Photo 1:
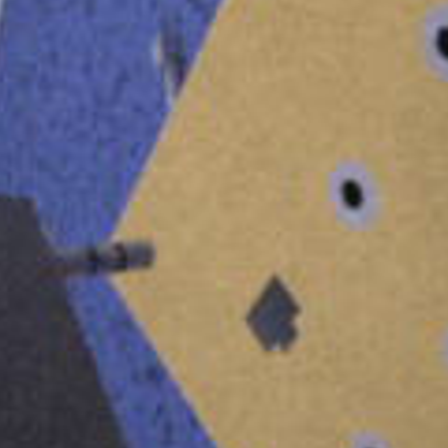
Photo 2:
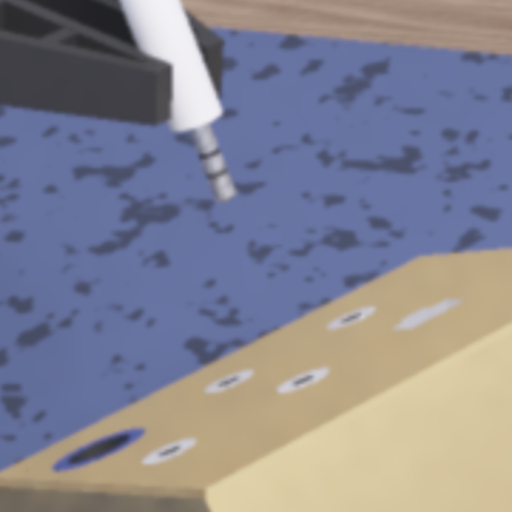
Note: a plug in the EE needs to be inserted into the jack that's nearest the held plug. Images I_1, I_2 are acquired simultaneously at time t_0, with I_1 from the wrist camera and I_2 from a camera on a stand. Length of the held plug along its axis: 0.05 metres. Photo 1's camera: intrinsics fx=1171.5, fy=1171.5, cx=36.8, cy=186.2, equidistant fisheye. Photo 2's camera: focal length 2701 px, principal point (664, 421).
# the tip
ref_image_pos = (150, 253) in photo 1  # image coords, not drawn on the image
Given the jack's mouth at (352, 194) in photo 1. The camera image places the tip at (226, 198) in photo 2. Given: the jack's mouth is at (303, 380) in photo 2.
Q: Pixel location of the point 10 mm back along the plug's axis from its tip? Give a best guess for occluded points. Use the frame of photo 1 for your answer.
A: (73, 262)

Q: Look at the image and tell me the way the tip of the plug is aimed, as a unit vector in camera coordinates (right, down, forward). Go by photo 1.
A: [0.90, -0.08, 0.44]

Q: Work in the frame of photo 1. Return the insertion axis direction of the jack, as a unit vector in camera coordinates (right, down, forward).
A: [0.85, -0.20, 0.48]

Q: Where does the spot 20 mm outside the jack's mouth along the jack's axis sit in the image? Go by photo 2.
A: (257, 271)

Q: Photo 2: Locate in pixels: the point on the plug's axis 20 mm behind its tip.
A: (183, 85)

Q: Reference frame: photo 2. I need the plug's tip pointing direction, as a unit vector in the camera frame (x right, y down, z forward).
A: [0.29, 0.88, 0.38]

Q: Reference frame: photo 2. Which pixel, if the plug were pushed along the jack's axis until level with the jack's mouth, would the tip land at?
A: (303, 380)

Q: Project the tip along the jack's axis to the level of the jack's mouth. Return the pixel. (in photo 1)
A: (352, 194)

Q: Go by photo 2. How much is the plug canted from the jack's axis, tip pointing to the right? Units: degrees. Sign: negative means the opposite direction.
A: -1

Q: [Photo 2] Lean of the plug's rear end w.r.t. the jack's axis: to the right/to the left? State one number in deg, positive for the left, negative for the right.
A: -1

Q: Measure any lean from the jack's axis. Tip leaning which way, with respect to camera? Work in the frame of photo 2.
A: Away from the camera.

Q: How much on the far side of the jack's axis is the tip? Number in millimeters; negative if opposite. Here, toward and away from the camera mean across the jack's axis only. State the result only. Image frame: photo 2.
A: 0.0

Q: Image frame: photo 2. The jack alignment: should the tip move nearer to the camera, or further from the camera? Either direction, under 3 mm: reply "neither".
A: neither
